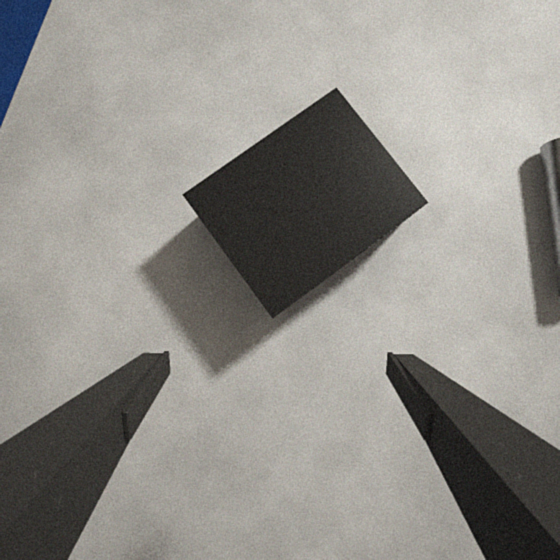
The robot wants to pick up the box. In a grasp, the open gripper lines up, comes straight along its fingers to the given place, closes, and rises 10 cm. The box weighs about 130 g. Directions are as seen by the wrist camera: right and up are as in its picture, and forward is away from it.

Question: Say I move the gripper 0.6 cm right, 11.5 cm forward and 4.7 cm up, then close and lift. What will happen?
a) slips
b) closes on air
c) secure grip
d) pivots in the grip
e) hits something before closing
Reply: e

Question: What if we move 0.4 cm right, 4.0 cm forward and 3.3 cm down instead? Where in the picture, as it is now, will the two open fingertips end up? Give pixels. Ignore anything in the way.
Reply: (204, 414) and (369, 414)

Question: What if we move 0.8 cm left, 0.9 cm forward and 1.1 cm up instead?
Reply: (155, 327) and (356, 328)

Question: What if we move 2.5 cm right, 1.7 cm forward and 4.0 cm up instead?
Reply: (244, 251) and (435, 252)
